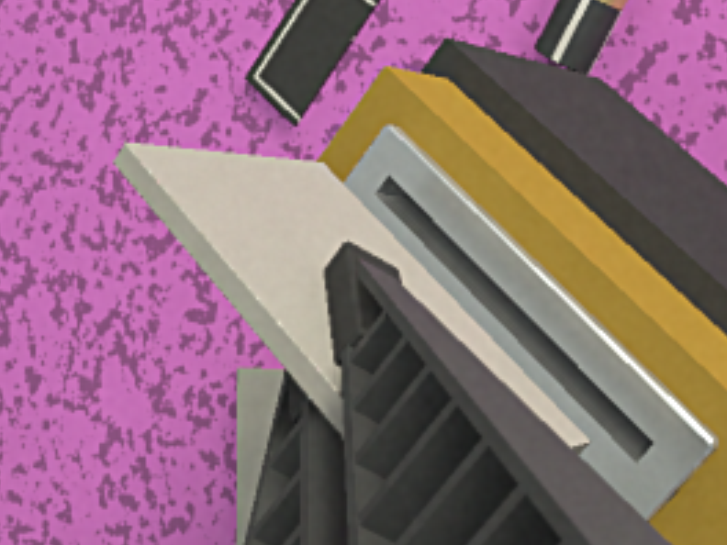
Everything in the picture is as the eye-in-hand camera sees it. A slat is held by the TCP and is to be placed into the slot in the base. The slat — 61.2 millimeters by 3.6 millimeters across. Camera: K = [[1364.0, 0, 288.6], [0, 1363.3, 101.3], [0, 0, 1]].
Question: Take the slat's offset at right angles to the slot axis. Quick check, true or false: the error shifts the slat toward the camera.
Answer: False
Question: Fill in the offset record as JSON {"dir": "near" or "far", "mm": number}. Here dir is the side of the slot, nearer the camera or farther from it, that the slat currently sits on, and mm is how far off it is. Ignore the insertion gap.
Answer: {"dir": "far", "mm": 2.0}
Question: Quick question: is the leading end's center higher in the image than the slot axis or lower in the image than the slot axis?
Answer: Higher
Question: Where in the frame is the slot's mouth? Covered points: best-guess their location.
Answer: (504, 309)
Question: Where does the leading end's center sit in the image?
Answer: (440, 300)
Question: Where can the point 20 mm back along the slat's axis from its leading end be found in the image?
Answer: (369, 303)
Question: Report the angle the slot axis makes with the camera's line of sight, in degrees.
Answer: 27 deg
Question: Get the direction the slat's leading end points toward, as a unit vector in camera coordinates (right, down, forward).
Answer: [0.59, 0.09, 0.81]
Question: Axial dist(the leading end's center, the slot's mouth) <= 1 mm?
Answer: No
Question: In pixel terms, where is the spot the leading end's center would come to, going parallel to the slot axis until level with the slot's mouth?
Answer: (492, 297)
